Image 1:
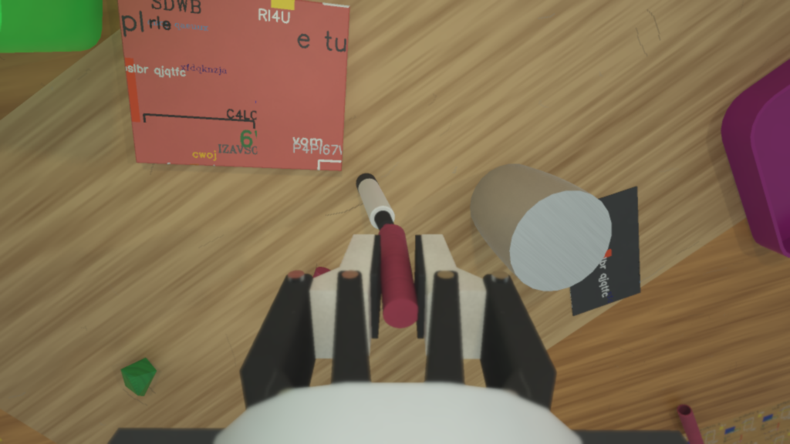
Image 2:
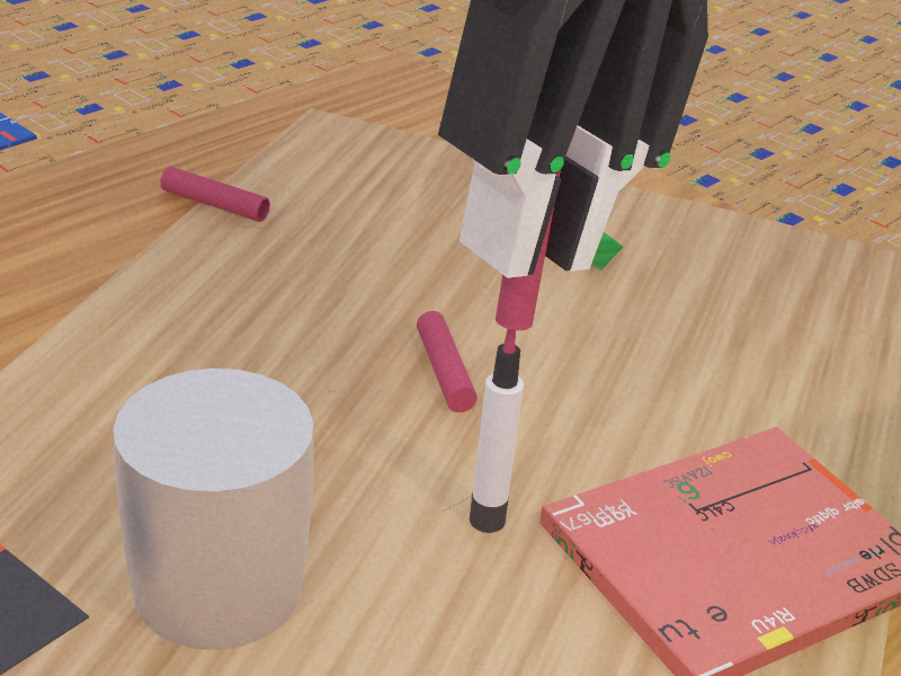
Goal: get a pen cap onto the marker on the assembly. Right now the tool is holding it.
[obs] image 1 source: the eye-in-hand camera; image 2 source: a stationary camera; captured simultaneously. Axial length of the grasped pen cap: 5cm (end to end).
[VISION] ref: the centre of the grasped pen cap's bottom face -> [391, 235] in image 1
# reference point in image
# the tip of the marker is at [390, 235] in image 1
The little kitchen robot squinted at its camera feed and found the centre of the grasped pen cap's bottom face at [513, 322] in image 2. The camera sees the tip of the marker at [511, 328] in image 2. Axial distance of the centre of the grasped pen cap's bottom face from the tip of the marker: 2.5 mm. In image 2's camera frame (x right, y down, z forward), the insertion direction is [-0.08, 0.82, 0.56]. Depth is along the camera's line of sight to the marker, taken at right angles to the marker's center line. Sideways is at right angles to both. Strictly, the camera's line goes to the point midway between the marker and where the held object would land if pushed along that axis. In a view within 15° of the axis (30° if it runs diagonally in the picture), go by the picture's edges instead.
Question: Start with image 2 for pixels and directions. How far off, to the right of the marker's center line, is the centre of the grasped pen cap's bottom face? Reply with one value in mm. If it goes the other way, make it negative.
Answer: 0.4

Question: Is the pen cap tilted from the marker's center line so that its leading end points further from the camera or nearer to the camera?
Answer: Nearer

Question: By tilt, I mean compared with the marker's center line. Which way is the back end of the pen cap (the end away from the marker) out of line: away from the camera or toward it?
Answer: Away from the camera
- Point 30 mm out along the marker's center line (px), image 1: [405, 268]
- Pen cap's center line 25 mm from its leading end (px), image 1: [395, 268]
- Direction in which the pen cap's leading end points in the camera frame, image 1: [-0.06, -0.45, 0.89]
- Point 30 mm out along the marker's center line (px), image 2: [522, 241]
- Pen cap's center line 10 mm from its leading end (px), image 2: [519, 291]
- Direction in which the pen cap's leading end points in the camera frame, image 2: [-0.13, 0.89, 0.44]
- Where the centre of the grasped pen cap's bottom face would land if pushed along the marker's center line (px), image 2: [512, 329]
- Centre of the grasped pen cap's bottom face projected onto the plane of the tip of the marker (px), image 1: [390, 233]

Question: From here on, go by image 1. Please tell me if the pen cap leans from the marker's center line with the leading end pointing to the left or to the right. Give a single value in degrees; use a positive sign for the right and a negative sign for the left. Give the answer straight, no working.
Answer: 9

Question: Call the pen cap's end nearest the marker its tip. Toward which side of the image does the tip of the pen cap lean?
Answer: Right
